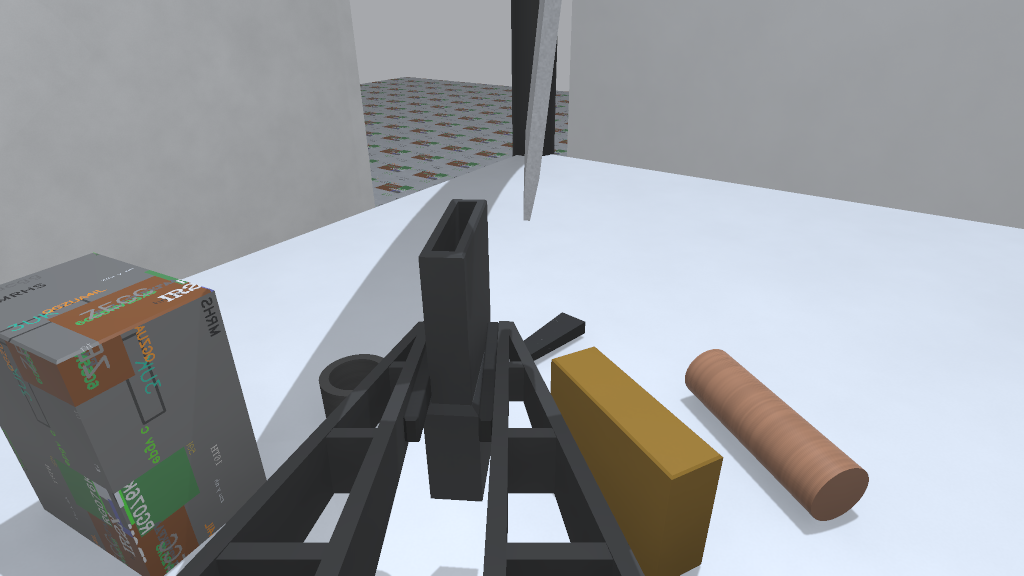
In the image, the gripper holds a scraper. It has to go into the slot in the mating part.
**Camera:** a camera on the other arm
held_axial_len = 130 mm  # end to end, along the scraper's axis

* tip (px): (526, 195)
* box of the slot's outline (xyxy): [431, 201, 477, 251]
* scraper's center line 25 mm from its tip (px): (543, 49)
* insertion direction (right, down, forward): [0.01, 0.89, 0.45]
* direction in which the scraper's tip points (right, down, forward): [-0.09, 0.84, 0.53]
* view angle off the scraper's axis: 67°
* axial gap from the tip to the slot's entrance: 5.3 mm
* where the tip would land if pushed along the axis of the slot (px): (526, 223)
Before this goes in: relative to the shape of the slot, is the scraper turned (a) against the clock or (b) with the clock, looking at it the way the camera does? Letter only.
a
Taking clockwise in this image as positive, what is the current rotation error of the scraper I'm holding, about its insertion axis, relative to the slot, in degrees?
-4°
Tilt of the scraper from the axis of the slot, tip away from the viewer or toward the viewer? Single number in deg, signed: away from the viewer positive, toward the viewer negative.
6
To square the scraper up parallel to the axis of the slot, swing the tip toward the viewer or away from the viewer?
toward
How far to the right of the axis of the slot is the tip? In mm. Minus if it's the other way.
13.0
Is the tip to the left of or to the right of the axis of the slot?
right
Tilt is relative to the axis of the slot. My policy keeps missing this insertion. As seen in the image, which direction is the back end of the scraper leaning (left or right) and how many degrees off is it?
Right, 6 degrees
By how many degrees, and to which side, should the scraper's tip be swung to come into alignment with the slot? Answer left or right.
6 degrees, right
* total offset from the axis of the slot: 13.0 mm
